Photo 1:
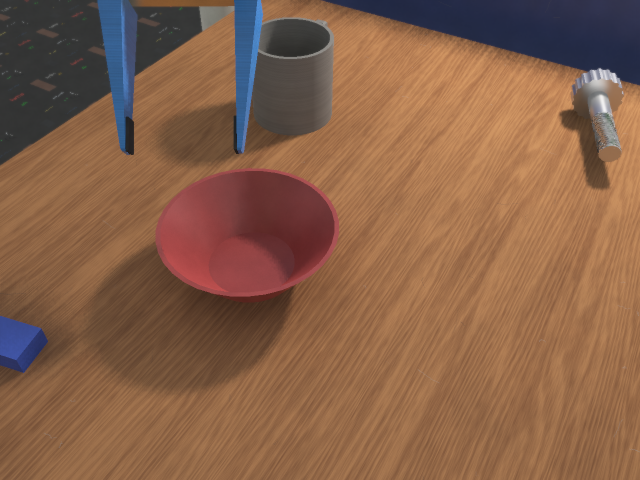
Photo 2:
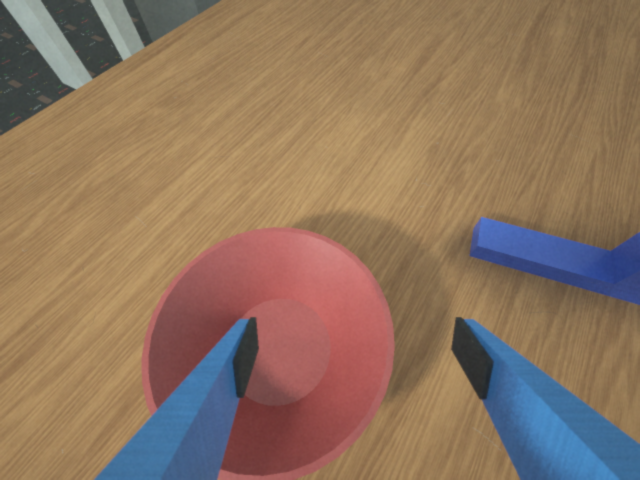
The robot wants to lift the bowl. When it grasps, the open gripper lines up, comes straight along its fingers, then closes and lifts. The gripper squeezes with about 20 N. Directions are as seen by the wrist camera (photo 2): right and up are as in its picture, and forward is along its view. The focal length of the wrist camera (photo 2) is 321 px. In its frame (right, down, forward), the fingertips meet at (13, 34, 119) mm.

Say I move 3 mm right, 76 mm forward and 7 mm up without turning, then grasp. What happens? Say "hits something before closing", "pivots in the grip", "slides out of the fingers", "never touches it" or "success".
pivots in the grip

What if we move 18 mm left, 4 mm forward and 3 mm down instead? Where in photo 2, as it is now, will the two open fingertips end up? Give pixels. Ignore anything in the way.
(213, 337) and (401, 338)

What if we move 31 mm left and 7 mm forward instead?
(182, 327) and (365, 327)

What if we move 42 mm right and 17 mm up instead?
(371, 287) and (568, 287)

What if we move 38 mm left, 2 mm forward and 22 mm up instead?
(158, 272) and (348, 271)
